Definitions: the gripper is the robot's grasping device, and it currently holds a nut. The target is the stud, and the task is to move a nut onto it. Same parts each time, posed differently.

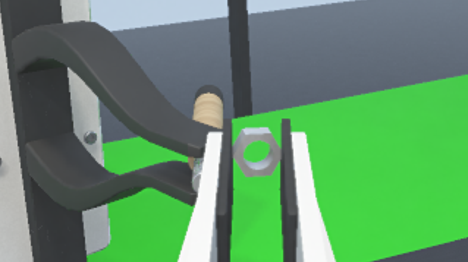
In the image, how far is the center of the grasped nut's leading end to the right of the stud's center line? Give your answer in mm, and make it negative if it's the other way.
11.7

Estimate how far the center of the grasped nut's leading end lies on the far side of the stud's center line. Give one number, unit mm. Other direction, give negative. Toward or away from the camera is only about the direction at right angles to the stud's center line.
-9.5

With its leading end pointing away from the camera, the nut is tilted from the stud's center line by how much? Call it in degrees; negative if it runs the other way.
2

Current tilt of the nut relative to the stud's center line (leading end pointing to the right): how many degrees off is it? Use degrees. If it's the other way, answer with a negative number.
-5
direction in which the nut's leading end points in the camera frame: [-0.15, -0.30, 0.94]
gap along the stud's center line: 3.6 mm

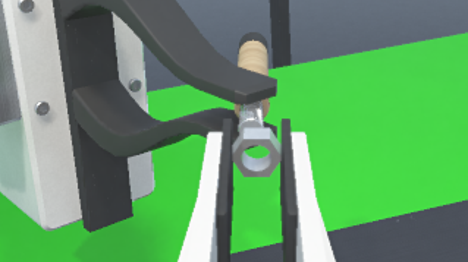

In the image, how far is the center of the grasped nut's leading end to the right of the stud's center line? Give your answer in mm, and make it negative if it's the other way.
1.5

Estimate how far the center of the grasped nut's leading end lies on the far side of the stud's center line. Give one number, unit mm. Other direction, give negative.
0.5

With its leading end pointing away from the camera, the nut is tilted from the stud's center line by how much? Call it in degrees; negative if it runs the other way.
-8

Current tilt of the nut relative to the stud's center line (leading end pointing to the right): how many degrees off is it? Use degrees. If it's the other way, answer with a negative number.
1
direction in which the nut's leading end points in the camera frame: [0.03, -0.53, 0.85]
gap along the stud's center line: 8.0 mm

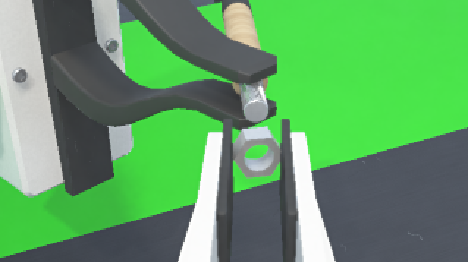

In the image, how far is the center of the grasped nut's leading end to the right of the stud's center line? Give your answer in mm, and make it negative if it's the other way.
-1.8

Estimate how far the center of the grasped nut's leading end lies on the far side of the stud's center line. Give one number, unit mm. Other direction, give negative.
2.9

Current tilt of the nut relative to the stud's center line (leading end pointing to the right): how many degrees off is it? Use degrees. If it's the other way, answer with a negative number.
-6
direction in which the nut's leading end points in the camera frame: [-0.19, -0.50, 0.84]
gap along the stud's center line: 10.6 mm

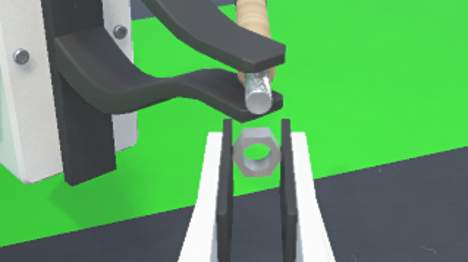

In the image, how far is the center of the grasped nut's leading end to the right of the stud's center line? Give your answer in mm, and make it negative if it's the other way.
-1.4

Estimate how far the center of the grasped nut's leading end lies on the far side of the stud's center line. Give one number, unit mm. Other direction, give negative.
10.1

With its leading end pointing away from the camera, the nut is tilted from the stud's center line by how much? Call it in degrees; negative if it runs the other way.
2

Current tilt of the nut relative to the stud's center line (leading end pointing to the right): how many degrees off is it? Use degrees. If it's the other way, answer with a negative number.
-2
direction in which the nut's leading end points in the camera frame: [-0.07, -0.47, 0.88]
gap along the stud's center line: 1.4 mm

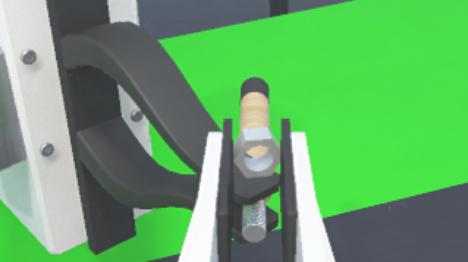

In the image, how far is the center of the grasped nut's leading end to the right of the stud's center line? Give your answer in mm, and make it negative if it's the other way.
0.1

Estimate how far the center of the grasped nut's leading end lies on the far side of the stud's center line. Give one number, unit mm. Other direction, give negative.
-25.8

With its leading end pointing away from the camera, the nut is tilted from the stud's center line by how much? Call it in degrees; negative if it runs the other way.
-1

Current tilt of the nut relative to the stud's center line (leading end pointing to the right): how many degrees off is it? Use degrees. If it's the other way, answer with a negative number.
-10
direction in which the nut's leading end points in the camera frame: [-0.17, -0.55, 0.82]
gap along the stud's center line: 1.0 mm

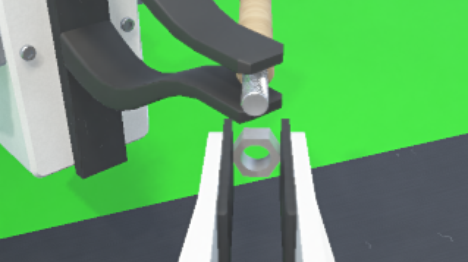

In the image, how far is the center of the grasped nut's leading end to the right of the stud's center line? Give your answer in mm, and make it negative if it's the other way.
0.5

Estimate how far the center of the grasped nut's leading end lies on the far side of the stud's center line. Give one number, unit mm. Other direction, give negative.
10.2

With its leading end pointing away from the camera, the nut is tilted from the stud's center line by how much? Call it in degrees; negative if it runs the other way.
1

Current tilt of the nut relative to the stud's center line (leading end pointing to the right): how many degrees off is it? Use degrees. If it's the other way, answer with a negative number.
3
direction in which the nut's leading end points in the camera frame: [0.05, -0.52, 0.85]
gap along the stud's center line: 0.4 mm

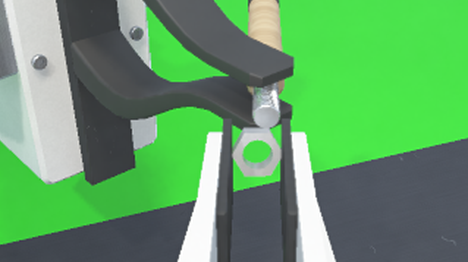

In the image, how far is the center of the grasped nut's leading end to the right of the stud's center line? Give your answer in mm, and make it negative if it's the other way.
-2.4

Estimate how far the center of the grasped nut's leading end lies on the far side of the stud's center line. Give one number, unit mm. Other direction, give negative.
7.1

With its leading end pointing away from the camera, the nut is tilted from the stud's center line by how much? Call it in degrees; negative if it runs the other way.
17

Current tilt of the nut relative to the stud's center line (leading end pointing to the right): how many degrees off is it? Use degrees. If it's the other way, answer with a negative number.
-4
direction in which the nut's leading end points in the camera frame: [-0.06, -0.26, 0.96]
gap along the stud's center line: 1.7 mm

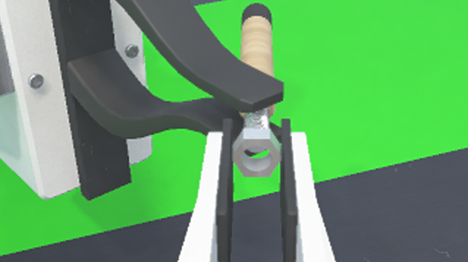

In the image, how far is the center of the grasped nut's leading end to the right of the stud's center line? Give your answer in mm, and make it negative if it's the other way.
0.0

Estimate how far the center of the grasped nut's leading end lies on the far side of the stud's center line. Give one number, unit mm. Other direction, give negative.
0.0

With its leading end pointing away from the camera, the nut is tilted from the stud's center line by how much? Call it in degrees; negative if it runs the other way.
0

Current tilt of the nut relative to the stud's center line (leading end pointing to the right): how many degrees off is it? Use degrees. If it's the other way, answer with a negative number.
0
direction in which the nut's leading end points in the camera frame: [0.00, -0.54, 0.84]
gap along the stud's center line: 1.5 mm
